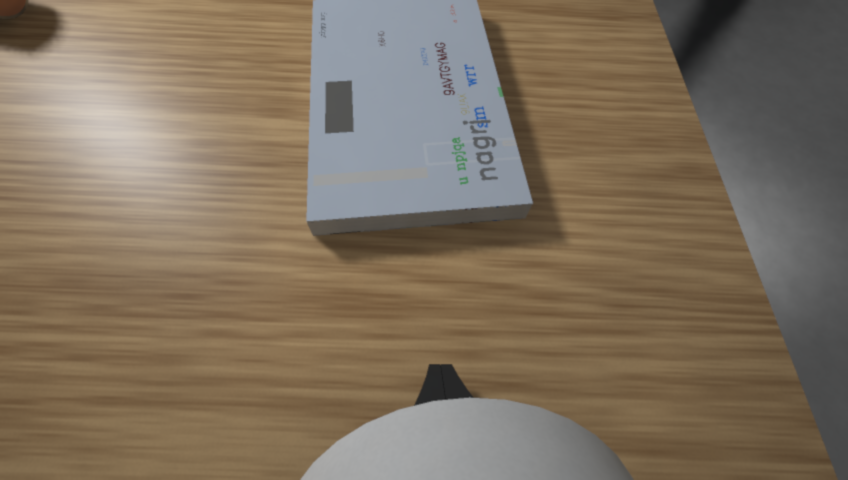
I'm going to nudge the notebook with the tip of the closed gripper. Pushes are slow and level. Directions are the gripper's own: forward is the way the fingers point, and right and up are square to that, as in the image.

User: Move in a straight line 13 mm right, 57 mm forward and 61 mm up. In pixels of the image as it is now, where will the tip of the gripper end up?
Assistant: [463, 174]

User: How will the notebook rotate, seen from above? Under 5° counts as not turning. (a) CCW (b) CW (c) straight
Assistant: a
